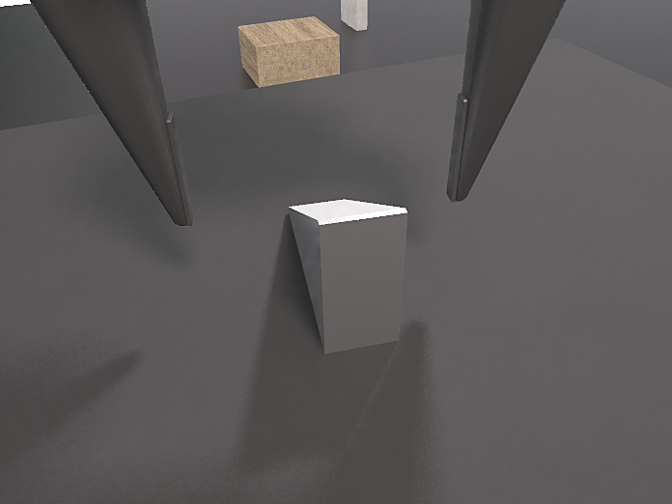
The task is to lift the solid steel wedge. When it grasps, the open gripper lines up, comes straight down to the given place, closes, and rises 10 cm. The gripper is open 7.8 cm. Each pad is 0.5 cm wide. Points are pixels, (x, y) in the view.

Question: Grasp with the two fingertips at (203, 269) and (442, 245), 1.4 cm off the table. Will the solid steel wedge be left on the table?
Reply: No.
